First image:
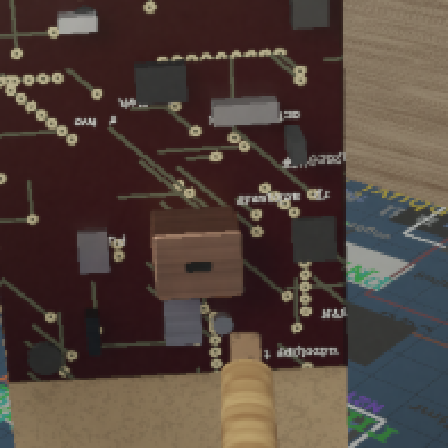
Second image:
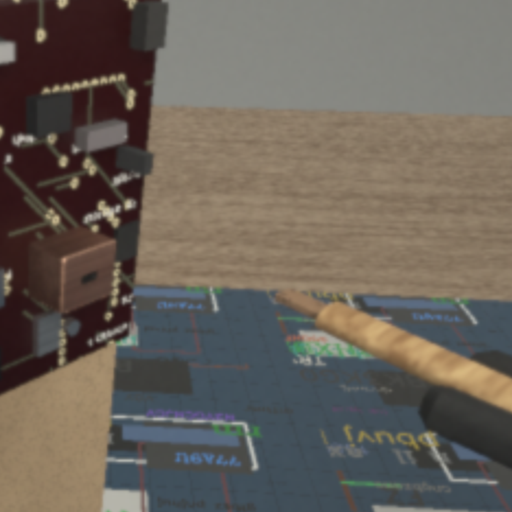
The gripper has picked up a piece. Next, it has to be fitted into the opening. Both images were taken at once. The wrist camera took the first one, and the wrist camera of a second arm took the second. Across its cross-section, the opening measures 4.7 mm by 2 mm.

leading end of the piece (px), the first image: (245, 337)
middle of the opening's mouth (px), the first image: (198, 266)
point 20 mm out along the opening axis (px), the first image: (209, 327)
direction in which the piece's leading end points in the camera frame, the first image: [0.15, -0.31, 0.94]
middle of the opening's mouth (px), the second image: (89, 277)
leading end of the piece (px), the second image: (282, 294)
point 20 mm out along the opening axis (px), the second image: (164, 312)
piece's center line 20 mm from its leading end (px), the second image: (389, 344)
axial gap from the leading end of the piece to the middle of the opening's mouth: 41.4 mm
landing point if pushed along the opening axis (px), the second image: (104, 223)
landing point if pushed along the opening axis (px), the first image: (215, 208)
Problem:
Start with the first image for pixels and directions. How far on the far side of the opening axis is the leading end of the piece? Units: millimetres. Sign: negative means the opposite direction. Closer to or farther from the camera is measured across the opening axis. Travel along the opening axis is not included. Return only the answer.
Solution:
-10.2
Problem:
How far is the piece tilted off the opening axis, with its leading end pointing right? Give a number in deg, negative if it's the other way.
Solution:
6
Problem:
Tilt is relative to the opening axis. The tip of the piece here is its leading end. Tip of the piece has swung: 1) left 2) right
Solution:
2
